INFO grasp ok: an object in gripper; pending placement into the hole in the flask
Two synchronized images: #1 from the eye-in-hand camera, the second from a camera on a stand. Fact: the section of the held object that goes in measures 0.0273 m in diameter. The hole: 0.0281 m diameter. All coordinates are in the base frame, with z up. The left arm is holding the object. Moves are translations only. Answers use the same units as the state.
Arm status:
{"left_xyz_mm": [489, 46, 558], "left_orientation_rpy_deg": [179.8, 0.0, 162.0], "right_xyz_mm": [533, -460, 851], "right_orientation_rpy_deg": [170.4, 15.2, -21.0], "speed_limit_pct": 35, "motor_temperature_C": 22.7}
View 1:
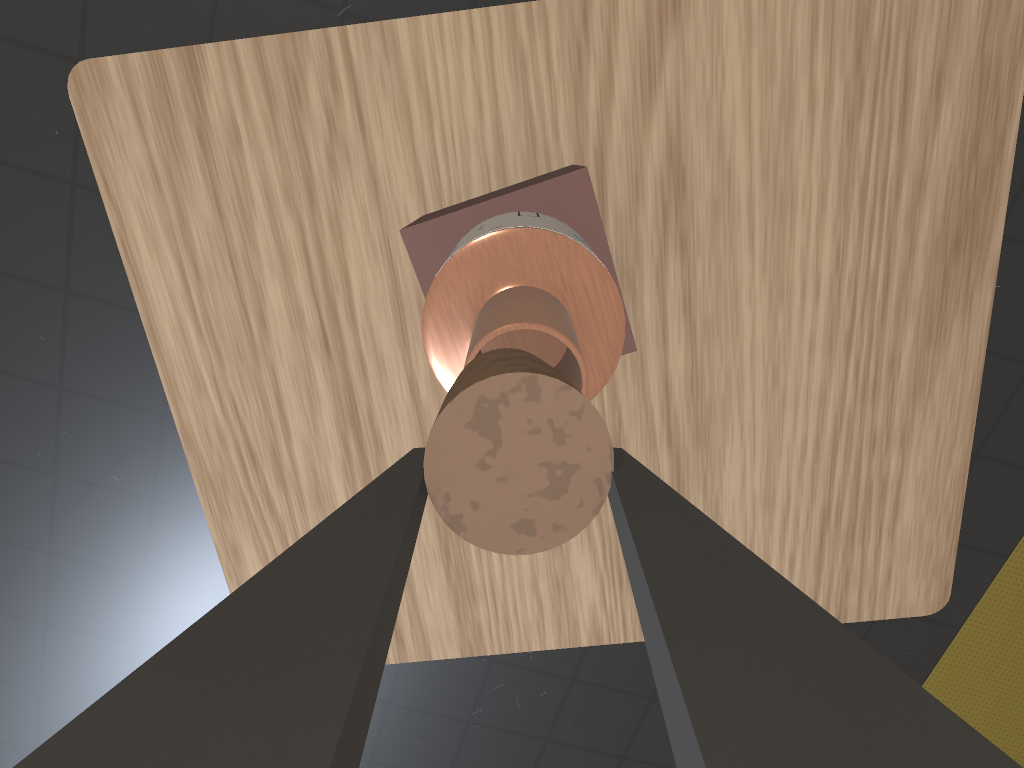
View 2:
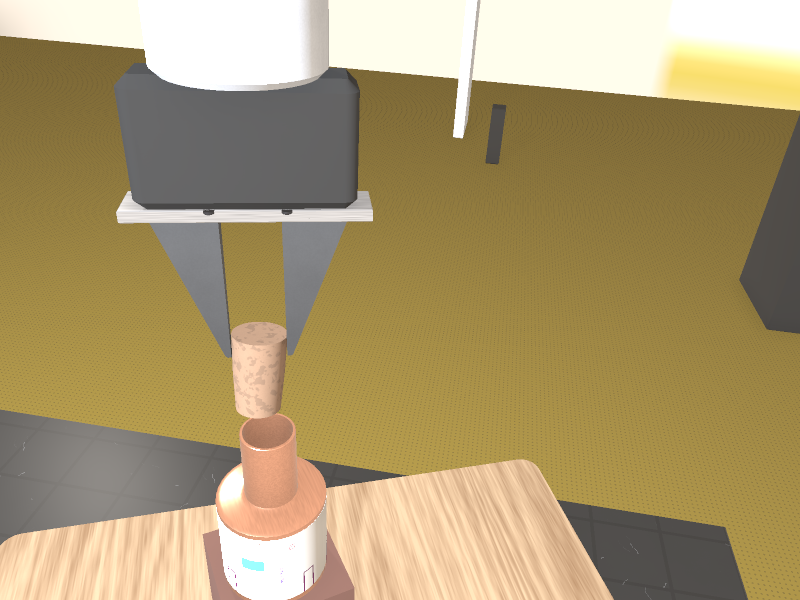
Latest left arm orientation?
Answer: [179.8, 0.0, 162.0]
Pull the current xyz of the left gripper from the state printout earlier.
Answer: [489, 46, 558]
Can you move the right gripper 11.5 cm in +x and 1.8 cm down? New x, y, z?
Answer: [648, -460, 833]
